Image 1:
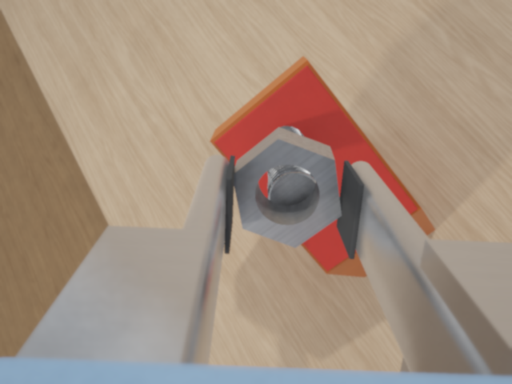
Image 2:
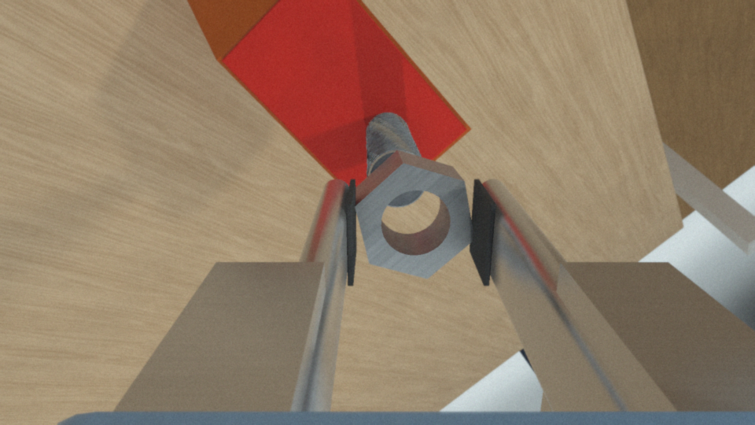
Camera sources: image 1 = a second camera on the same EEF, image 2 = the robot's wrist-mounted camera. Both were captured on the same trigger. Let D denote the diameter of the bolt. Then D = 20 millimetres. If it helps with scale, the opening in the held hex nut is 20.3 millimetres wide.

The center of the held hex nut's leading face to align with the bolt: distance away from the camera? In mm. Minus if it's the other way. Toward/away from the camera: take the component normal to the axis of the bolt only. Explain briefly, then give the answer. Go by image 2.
Image 2: leading end at (408, 204), bolt at (397, 179)
Image 1: leading end at (287, 178), bolt at (295, 198)
Let g be the gap along the axis, d the offset away from image 2's camera, and s the offset to the right in image 2
s ≈ 1.6 mm
In image 2 it looks 8.6 mm out along the axis: 0.28 g + 0.96 d - 0.02 s = 8.6
In image 1 it looks -7.2 mm out along the axis: 0.36 g - 0.93 d + 0.01 s = -7.2
Solving: g = 1.8 mm, d = 8.5 mm
=> -8.5
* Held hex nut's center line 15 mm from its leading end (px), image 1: (287, 193)
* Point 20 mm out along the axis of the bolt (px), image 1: (298, 220)
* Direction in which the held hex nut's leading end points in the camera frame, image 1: [0.06, -0.34, 0.94]
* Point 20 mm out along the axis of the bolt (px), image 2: (402, 199)
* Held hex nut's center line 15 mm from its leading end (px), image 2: (415, 221)
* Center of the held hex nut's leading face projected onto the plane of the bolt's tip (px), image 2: (408, 202)
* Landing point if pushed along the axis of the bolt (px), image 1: (286, 176)
